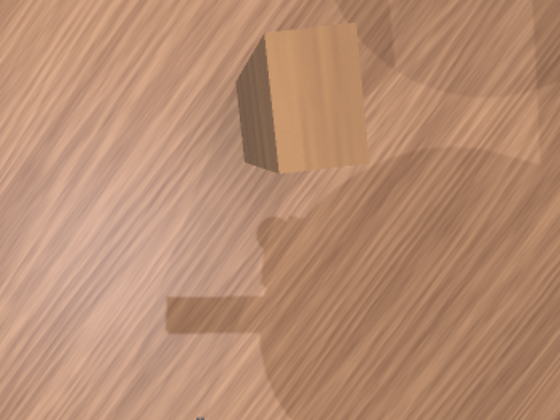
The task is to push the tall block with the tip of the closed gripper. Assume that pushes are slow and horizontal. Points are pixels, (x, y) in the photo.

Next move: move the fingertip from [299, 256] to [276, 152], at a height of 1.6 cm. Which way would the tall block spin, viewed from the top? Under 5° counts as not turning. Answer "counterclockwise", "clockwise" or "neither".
neither
